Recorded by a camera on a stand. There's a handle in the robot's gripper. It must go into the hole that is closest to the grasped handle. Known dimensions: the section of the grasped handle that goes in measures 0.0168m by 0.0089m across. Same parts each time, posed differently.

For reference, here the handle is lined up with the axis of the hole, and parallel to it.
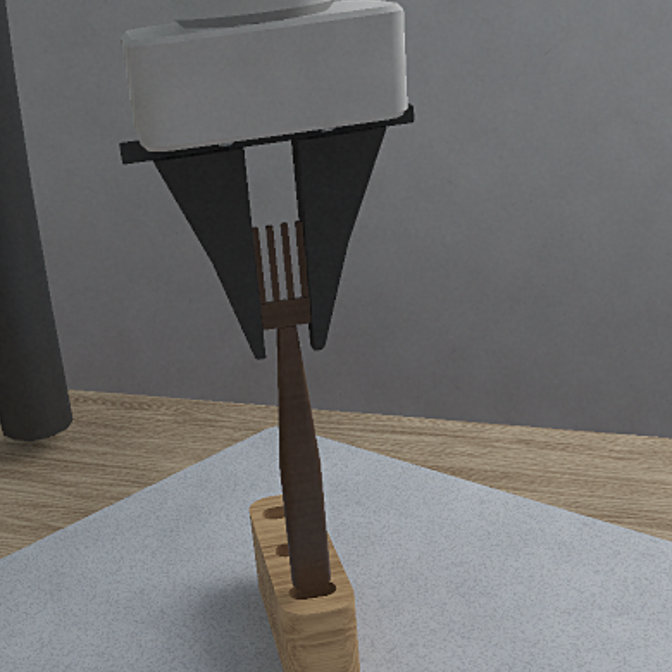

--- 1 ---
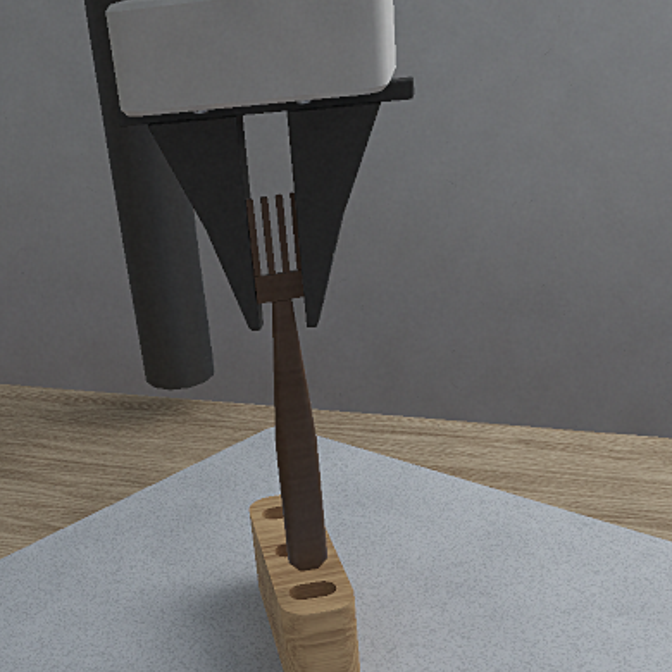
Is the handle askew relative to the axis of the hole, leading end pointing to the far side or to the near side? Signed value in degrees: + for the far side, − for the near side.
0
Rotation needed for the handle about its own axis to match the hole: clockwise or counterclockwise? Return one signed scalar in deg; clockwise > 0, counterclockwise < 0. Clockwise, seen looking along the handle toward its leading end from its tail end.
0
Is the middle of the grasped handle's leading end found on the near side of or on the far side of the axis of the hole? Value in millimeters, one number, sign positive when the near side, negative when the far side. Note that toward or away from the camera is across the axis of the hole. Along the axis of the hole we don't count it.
-2

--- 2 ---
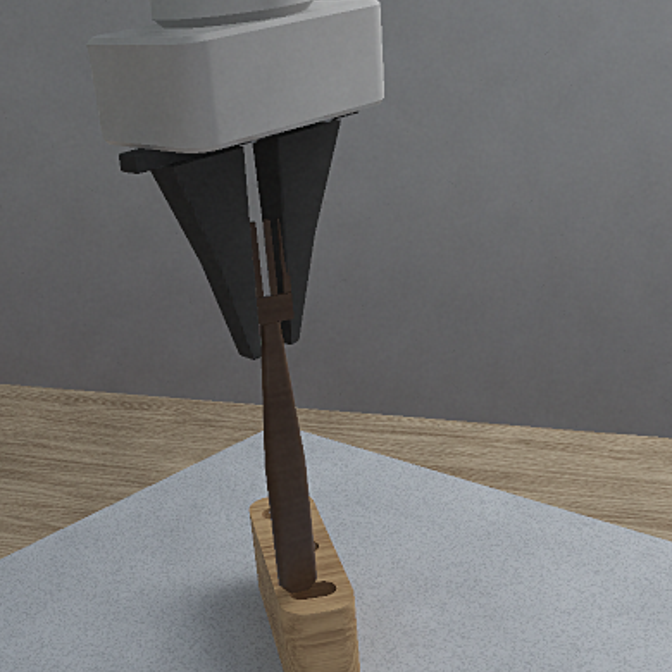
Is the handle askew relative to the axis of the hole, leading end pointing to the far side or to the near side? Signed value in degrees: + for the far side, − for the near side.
-2
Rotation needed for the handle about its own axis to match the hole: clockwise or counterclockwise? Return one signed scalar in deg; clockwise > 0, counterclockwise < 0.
6
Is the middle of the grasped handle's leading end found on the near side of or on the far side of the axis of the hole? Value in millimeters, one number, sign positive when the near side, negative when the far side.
1

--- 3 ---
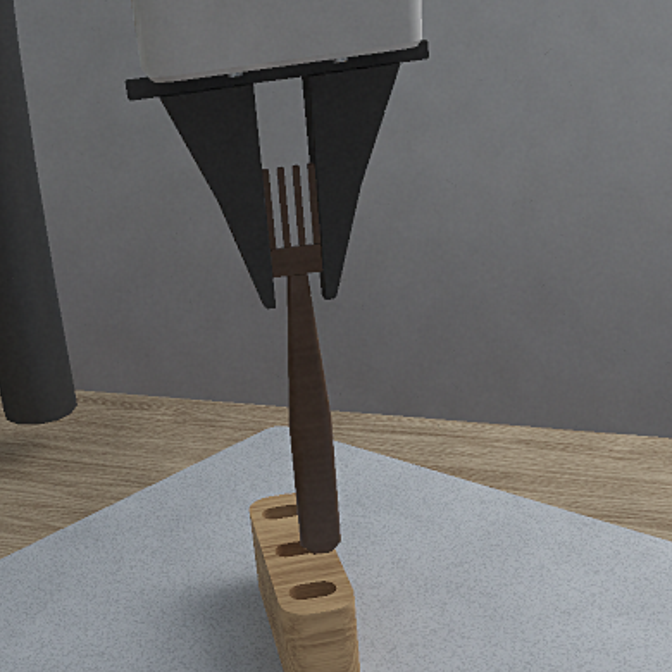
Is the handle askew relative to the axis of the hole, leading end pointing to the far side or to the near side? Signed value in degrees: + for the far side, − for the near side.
0
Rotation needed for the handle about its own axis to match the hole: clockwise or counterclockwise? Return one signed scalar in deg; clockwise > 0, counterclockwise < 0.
-3
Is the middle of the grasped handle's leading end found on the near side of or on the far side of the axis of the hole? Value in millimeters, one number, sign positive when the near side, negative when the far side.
3

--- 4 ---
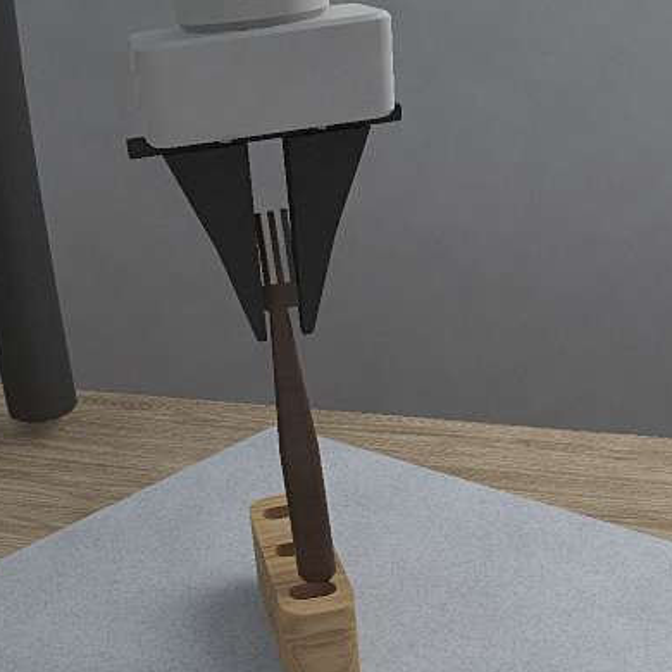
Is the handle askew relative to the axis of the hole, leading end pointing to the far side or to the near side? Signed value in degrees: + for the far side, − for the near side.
-14
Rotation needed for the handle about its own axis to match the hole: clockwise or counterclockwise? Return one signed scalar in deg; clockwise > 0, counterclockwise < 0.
-20
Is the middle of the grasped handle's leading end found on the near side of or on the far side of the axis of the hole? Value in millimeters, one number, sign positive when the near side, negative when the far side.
-5

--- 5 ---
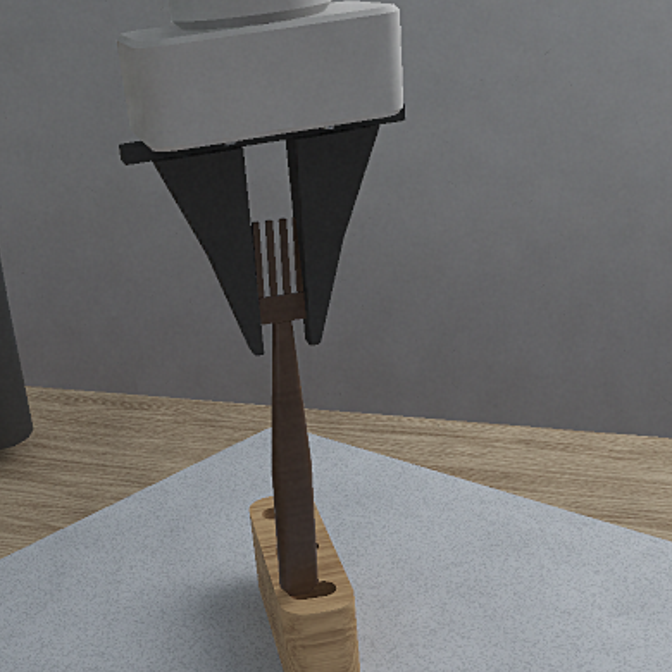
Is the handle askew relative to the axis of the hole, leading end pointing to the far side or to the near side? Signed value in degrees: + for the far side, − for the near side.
-5
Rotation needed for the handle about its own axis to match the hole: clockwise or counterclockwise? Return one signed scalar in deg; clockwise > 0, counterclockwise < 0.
10
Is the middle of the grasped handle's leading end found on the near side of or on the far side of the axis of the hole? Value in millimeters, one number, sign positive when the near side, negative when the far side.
1

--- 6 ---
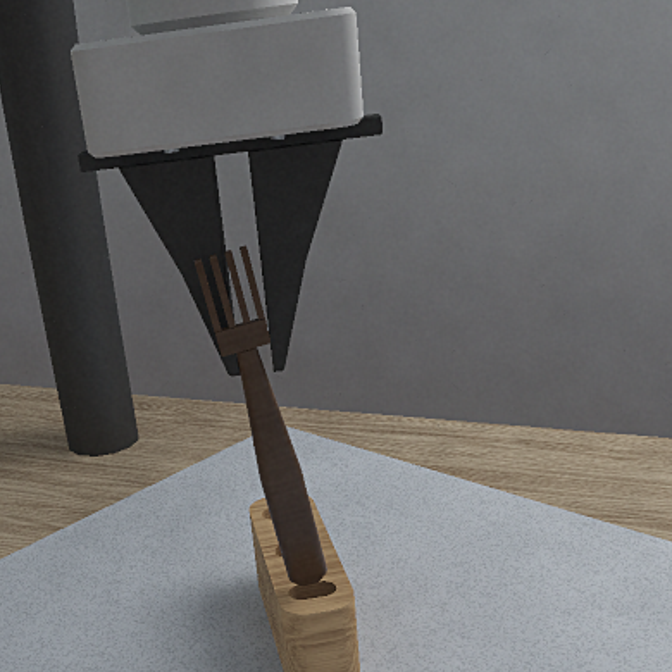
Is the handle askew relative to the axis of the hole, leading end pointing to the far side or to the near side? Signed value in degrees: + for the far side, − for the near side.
11
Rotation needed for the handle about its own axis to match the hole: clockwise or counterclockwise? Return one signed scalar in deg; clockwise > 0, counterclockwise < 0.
-2
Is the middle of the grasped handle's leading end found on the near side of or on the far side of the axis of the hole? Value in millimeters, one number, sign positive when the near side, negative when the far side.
-2

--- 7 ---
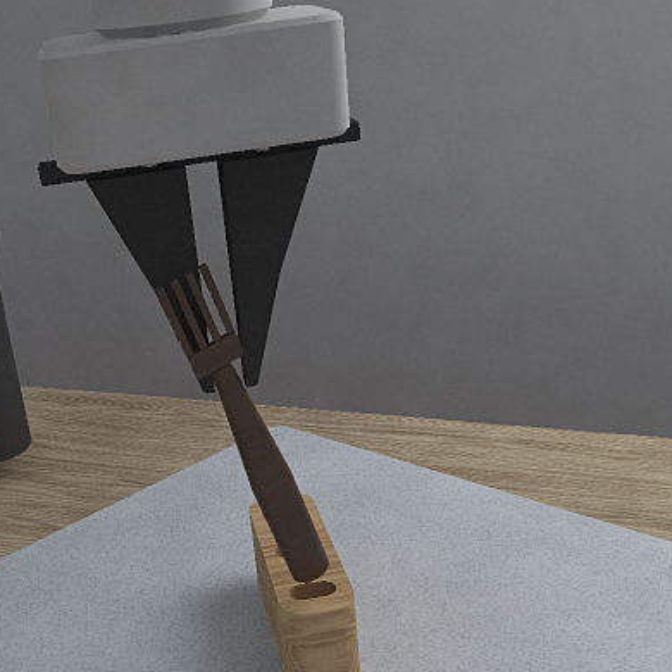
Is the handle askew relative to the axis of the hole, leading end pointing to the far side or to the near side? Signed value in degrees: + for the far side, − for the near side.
18
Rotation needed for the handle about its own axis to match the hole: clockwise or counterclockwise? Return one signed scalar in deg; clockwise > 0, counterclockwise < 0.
11
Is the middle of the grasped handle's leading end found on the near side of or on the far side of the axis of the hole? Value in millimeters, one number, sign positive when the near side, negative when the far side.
5
